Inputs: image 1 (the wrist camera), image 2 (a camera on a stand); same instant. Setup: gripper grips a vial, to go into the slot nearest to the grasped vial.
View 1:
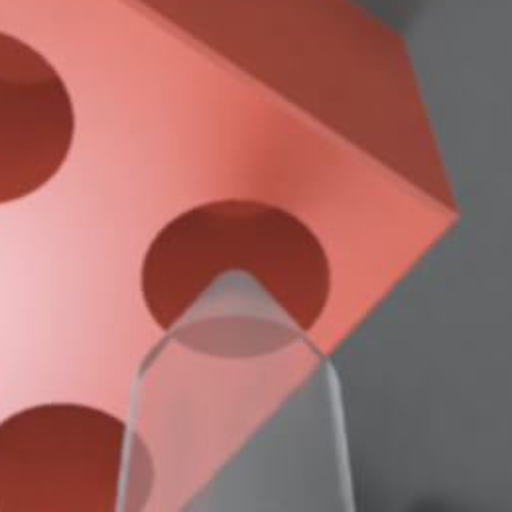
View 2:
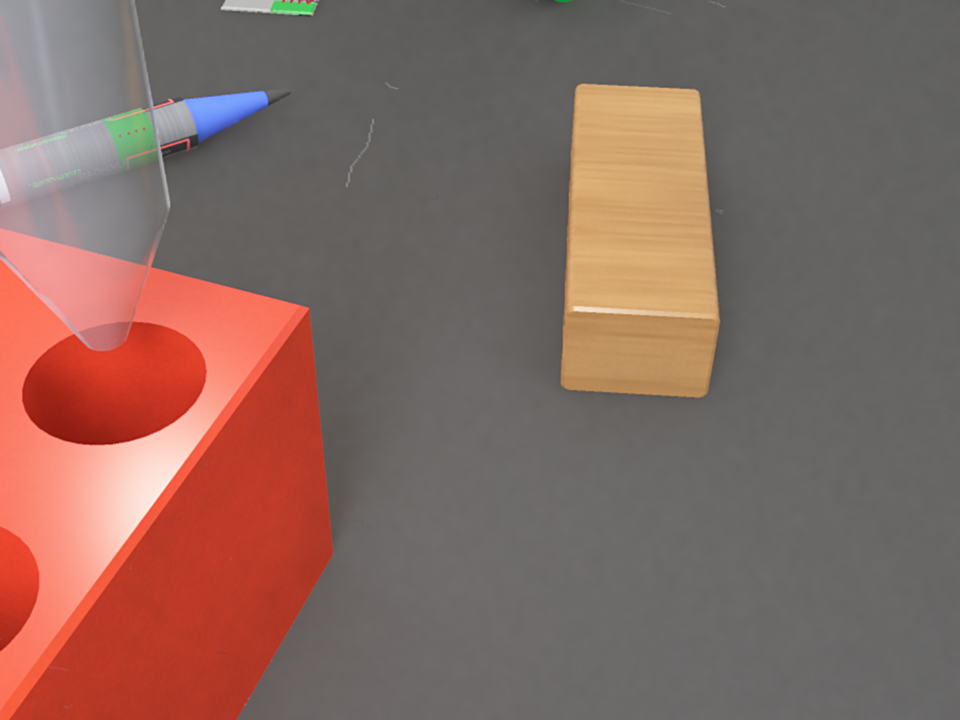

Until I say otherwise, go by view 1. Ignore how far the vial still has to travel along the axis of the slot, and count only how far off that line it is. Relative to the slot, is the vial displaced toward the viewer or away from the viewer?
Toward the viewer

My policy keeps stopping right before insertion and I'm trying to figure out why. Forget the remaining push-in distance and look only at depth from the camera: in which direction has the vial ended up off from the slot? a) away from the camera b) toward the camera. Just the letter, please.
b

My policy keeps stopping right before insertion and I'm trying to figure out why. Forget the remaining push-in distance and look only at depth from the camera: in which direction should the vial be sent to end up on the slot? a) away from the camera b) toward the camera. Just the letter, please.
a
